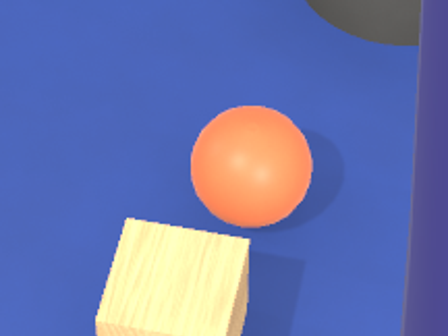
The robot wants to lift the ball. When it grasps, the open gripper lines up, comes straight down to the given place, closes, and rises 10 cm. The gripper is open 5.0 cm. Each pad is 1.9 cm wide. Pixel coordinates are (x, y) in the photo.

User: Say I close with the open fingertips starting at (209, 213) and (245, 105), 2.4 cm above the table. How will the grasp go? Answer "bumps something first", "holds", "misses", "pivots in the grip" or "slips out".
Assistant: holds
